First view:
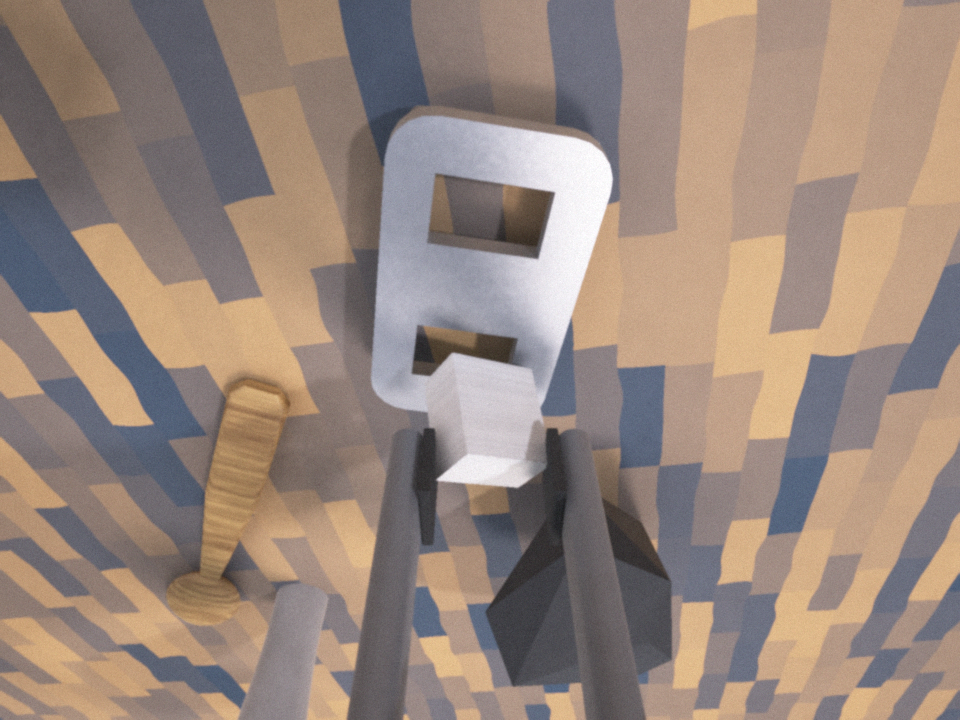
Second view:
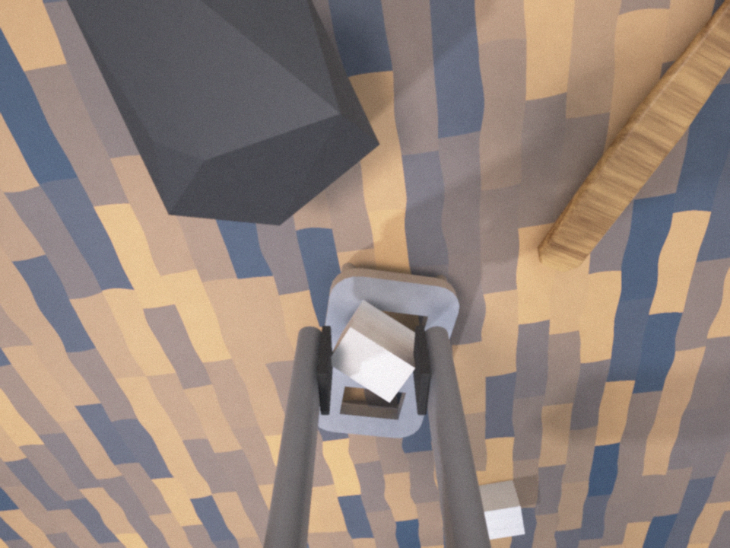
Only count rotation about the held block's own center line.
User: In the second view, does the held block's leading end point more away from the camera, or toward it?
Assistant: Away

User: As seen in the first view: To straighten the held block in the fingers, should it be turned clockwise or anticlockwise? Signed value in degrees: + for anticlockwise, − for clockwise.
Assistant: +31
